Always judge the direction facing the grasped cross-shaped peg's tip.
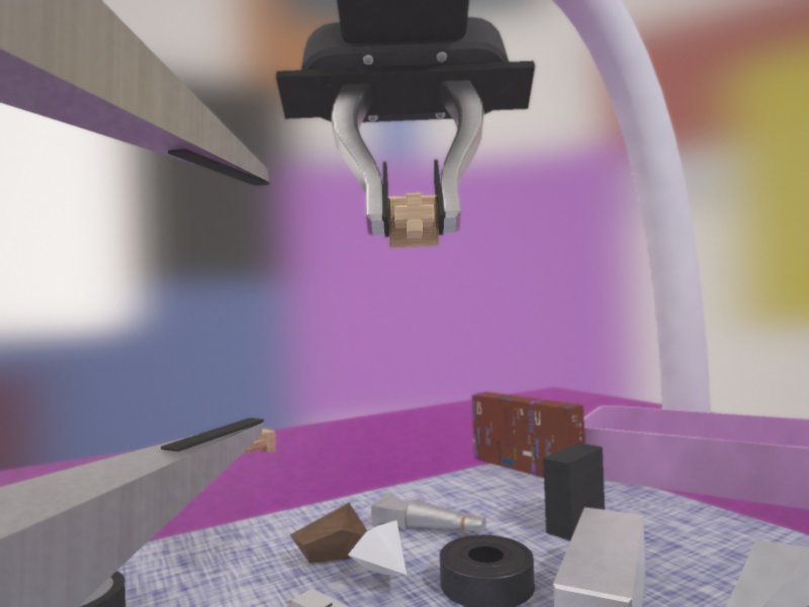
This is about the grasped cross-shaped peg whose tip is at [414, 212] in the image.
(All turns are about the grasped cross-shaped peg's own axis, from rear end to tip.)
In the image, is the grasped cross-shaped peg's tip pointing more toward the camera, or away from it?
Toward
